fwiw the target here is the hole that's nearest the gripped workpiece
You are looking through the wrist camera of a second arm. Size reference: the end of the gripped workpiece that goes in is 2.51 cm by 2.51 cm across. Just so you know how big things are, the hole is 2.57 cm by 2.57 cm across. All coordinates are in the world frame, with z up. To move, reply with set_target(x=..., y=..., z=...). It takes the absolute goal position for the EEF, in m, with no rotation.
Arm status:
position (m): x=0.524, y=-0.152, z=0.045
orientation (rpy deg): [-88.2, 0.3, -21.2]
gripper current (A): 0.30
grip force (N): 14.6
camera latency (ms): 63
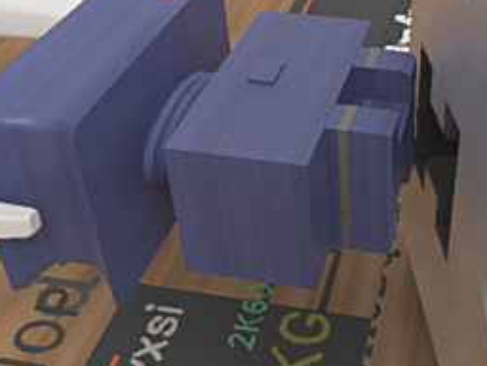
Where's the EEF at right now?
x=0.524, y=-0.152, z=0.045
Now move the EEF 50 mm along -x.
set_target(x=0.474, y=-0.152, z=0.045)
